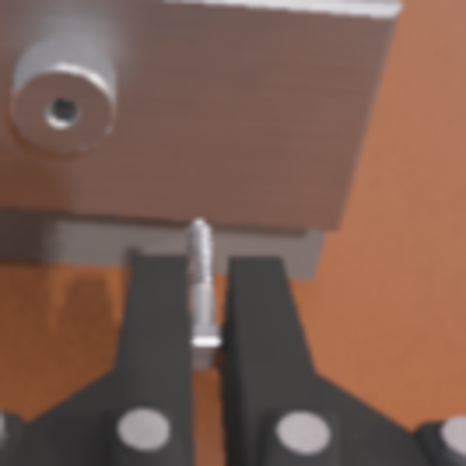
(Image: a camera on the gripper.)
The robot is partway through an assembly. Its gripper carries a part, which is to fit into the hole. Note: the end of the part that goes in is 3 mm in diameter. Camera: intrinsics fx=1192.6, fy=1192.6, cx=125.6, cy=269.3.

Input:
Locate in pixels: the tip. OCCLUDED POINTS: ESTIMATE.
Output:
[198, 230]
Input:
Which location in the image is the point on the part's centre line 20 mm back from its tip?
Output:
[204, 346]
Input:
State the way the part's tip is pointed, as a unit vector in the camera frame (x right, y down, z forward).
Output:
[0.01, -0.67, 0.74]
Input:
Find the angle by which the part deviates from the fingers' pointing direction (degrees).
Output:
0.0°
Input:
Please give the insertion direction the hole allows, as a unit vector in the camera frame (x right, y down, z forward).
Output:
[0.00, -0.66, 0.75]
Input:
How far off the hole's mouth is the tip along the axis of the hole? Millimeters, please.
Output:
17.8 mm
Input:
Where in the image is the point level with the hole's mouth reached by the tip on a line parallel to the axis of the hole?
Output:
[192, 147]
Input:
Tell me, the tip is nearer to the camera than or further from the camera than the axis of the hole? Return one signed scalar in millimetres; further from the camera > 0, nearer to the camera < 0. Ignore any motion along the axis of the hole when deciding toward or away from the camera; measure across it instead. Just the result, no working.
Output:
5.8
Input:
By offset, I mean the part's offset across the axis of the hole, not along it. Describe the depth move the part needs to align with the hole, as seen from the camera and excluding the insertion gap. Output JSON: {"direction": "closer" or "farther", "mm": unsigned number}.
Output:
{"direction": "closer", "mm": 5.8}
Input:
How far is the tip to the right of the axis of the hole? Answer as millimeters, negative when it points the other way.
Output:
17.3
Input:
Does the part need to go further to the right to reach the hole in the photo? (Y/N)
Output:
N
